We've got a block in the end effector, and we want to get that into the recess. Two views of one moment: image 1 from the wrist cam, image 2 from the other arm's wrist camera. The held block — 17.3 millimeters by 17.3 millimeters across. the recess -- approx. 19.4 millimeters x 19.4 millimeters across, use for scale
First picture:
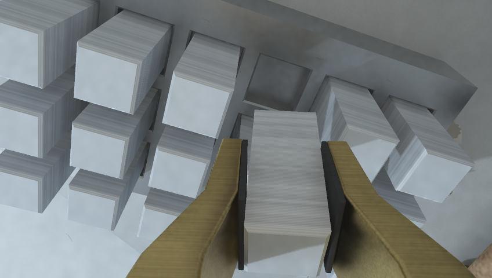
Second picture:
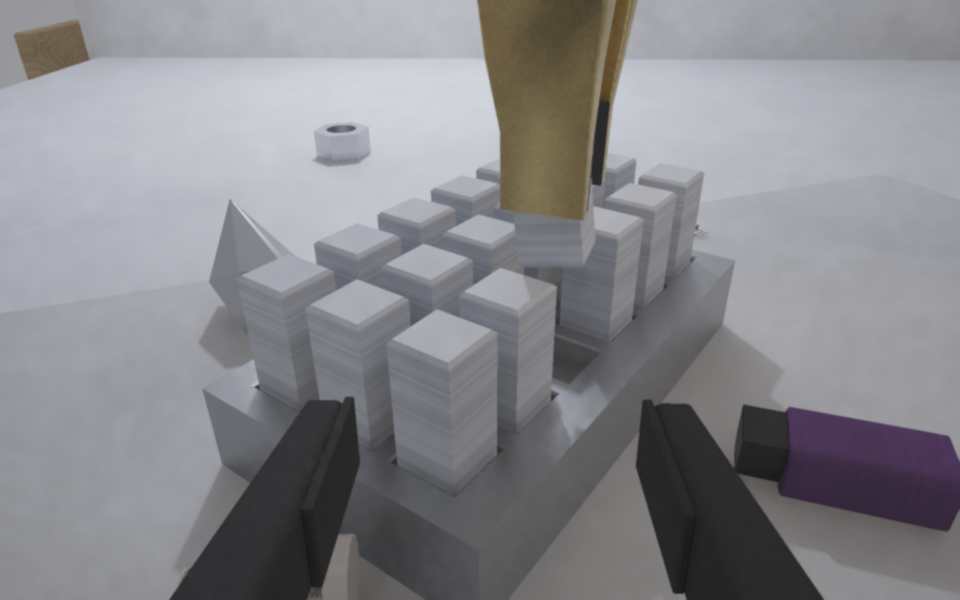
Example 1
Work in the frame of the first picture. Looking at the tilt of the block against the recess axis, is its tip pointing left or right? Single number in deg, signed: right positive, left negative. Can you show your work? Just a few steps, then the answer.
Tip at [282, 132]
30 mm back along its center line: [283, 213]
If it were straight, that would be at [289, 200]
The difference has a component of 7.5 px left
At about 4.34 px/mm, that's 7.5 / 4.34 = 1.7 mm
Its tail end leans asin(1.7 / 30) = 3° that way, so its tip points right
So: +3
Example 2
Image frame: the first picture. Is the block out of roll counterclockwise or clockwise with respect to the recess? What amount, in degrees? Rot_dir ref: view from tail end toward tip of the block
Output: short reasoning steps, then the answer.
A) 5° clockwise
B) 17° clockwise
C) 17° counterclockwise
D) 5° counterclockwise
Across its tip, its midline runs from [257, 131] to [308, 133]
Matched to the recess, that would run from [258, 125] to [306, 139]
So it's rolled about 17° counterclockwise
So: C
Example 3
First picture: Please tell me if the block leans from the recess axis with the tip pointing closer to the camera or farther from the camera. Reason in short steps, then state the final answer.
If it were straight, the block would be seen about 31° from end-on
It's seen about 40° from end-on
Its tail end leans 40 - 31 = 9° farther from the camera, so its tip points closer to the camera
So: Closer
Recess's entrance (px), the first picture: [276, 86]
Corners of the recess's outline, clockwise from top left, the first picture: [260, 54], [310, 71], [291, 114], [244, 100]
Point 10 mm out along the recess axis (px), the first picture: [277, 97]
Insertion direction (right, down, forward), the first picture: [0.04, -0.53, 0.85]
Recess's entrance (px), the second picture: [555, 354]
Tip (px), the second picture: [558, 256]
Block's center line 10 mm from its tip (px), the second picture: [555, 221]
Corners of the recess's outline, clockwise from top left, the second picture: [510, 359], [544, 330], [600, 350], [568, 382]
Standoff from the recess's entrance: 32.7 mm
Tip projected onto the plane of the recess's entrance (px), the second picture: [553, 355]
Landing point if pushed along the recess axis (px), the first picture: [278, 87]
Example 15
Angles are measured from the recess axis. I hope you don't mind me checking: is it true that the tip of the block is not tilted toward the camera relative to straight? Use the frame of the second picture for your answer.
No
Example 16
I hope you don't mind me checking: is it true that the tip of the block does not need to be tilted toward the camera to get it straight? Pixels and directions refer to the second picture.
Yes
